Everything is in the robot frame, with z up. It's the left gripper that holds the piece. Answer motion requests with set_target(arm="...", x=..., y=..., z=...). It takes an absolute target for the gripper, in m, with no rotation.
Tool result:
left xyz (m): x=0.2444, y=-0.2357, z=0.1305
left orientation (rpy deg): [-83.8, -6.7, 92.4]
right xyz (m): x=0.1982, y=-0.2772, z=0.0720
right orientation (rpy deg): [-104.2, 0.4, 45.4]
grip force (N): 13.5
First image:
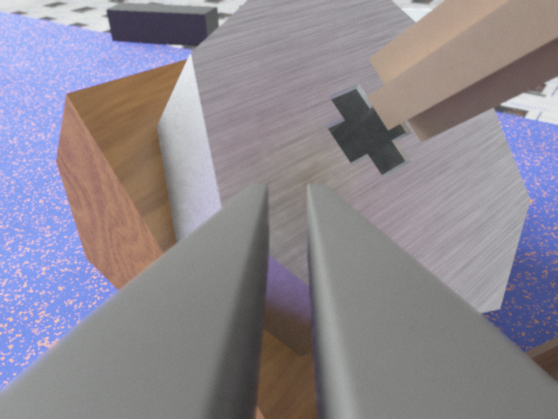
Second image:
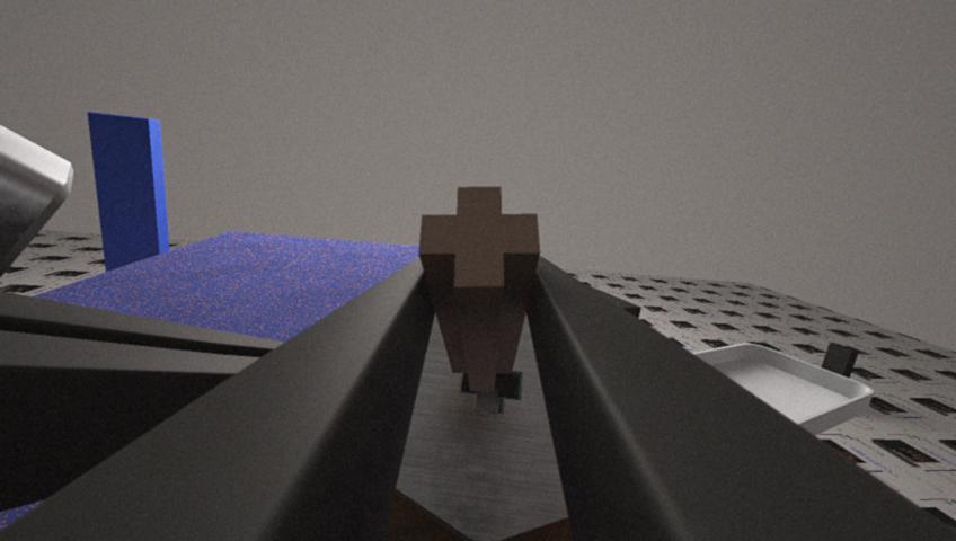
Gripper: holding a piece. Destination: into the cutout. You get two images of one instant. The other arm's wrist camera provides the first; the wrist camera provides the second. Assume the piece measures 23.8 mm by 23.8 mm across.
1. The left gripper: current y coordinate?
-0.2357 m
